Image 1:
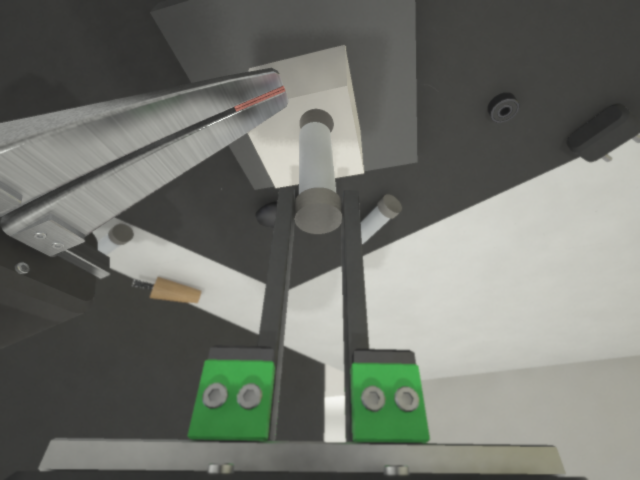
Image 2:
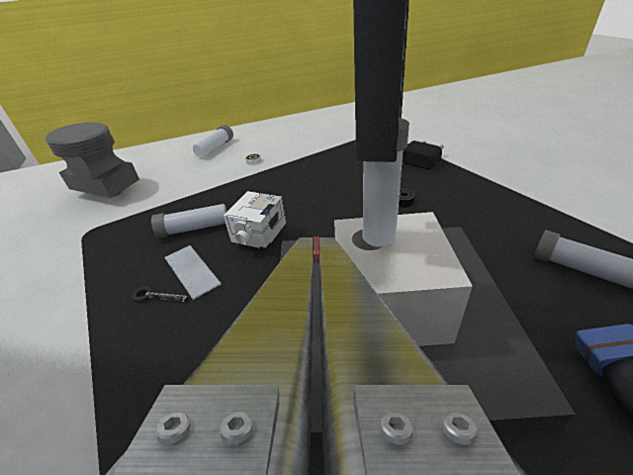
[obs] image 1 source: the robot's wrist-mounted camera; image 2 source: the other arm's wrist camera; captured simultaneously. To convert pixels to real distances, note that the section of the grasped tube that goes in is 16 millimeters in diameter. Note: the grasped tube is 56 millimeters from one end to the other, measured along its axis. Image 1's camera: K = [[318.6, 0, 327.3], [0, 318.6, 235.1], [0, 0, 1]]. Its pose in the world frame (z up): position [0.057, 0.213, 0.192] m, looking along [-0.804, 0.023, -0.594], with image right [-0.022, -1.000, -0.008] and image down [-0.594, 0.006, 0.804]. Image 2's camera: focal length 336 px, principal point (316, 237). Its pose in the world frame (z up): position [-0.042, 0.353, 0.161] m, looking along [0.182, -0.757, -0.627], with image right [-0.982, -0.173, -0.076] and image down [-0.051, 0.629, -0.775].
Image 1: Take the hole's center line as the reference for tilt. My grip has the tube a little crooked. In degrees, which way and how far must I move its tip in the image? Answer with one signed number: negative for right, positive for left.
-3°
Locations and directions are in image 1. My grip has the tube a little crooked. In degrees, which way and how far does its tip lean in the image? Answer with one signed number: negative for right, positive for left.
3°
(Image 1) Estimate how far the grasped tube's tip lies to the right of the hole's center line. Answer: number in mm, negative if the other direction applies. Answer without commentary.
-1
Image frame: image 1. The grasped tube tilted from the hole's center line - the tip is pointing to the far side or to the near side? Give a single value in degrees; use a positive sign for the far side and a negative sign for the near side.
1
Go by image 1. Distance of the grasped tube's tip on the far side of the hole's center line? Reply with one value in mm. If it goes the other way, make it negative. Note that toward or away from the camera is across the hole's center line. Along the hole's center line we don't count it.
5
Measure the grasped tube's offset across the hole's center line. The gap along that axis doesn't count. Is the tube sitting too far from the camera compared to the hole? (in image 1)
Yes
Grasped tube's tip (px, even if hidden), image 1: (314, 134)
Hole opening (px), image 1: (316, 124)
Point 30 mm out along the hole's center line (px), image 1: (314, 165)
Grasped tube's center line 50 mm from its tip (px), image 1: (318, 209)
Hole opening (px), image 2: (369, 239)
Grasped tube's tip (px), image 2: (379, 238)
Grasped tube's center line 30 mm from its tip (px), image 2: (381, 182)
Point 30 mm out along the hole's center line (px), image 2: (370, 186)
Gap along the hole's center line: 2 mm
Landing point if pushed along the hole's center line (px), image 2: (378, 240)
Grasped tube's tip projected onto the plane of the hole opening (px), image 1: (315, 132)
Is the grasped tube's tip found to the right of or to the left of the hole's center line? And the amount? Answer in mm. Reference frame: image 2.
Right, 5 mm
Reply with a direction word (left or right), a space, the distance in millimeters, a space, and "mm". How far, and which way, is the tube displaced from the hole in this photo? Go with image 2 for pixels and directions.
right 5 mm
